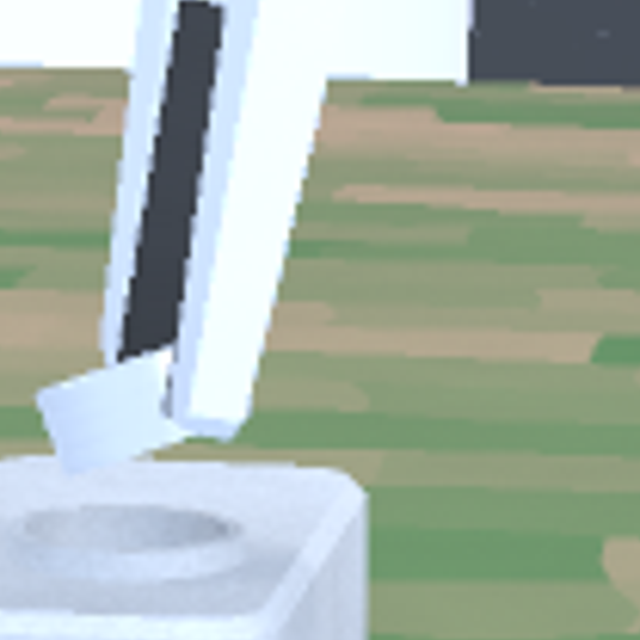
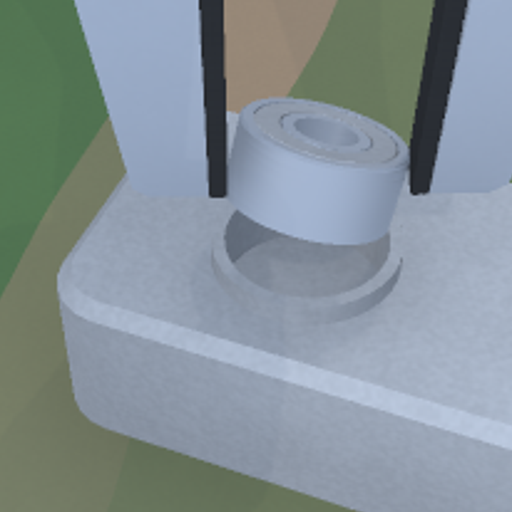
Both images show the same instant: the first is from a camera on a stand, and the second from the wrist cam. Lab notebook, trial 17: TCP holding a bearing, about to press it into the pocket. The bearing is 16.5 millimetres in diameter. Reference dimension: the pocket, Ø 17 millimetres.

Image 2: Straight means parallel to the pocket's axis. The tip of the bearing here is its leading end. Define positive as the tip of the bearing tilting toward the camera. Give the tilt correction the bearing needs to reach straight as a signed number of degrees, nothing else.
-18
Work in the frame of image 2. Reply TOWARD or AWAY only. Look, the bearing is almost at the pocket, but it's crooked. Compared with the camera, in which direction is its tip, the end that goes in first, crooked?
TOWARD
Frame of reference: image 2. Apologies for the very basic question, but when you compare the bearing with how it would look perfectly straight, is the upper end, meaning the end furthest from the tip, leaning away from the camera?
Yes
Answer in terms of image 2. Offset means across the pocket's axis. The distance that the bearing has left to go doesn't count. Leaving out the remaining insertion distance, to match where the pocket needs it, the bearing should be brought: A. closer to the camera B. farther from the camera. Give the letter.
B
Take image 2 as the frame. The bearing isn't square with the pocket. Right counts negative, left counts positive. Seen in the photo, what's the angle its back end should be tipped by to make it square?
11°
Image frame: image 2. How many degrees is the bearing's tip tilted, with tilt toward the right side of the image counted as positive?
-11°
